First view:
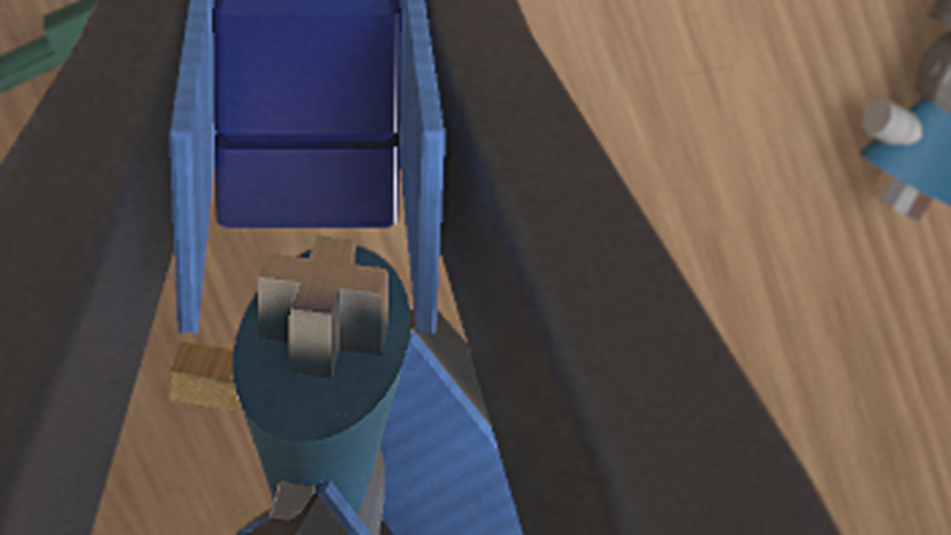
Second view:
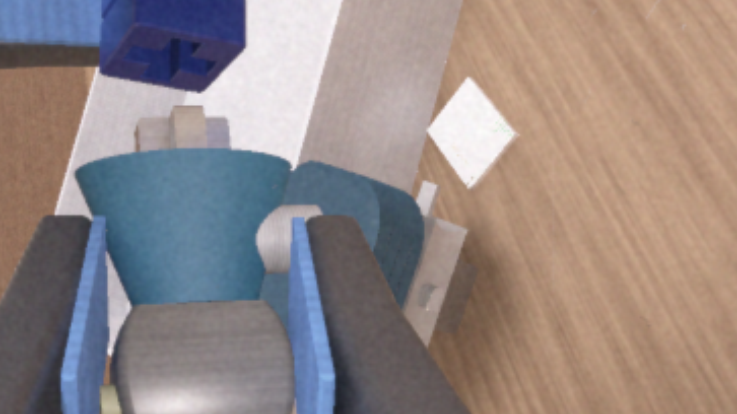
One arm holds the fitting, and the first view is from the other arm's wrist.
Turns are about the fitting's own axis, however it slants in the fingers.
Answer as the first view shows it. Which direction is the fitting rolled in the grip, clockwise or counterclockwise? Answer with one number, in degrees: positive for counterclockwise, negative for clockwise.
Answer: 10
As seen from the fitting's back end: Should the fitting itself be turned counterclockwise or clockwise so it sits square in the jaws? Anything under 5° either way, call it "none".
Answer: counterclockwise
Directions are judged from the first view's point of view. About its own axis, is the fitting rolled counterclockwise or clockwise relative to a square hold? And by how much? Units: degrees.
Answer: counterclockwise, 10°
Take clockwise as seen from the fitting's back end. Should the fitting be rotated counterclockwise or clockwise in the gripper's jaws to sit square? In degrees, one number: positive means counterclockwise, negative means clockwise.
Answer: 10
